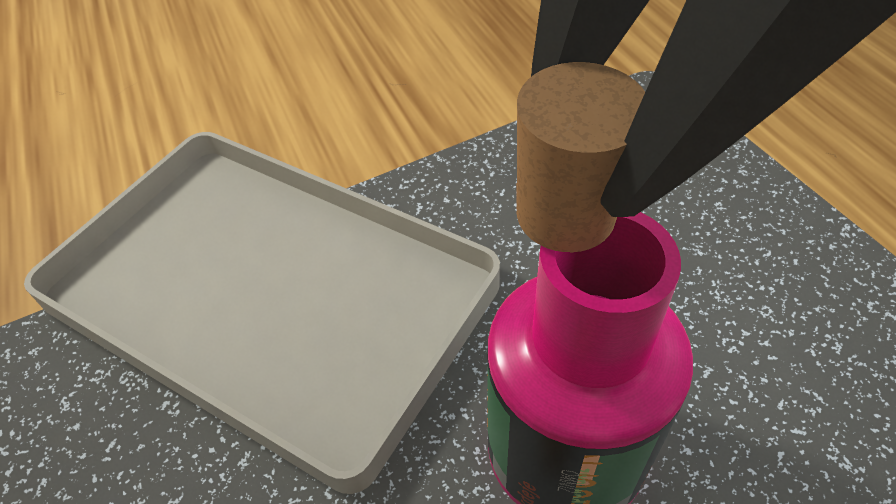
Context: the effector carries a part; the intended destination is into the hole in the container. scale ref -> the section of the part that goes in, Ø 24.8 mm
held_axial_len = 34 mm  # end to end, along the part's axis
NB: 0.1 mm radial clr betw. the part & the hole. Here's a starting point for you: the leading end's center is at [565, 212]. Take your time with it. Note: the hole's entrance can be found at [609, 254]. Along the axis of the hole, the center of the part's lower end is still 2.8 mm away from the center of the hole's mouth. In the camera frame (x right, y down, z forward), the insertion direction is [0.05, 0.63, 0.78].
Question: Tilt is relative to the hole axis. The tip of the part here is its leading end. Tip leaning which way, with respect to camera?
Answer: Away from the camera.
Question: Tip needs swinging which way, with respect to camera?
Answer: Toward the camera.
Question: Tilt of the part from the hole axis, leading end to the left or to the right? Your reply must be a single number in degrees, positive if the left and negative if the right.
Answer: 1
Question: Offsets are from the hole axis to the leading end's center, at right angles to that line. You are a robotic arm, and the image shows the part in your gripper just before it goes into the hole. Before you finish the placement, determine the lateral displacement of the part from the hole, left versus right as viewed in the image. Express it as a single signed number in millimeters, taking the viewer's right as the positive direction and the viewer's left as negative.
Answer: -12 mm
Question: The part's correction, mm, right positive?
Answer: 12 mm
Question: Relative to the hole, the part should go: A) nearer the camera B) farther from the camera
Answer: A
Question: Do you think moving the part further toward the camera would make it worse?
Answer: No
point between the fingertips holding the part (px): [575, 165]
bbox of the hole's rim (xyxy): [555, 214, 665, 299]
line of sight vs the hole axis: 40 degrees
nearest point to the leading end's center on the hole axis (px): [611, 247]
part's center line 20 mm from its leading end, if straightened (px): [574, 150]
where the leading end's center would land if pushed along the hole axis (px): [564, 220]
